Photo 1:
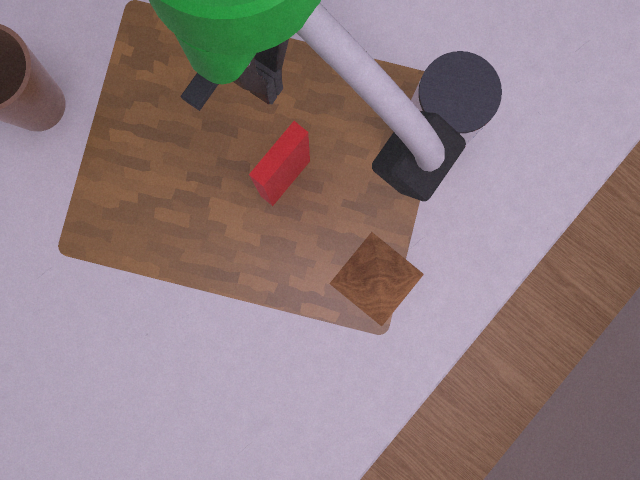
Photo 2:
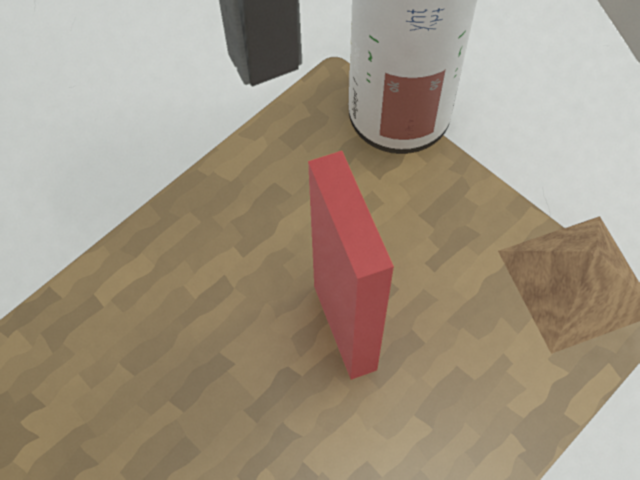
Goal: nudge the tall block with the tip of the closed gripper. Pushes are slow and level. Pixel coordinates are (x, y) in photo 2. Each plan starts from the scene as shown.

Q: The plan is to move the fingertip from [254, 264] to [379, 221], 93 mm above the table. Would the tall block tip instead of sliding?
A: Yes.

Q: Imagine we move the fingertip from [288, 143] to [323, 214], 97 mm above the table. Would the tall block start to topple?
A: Yes.
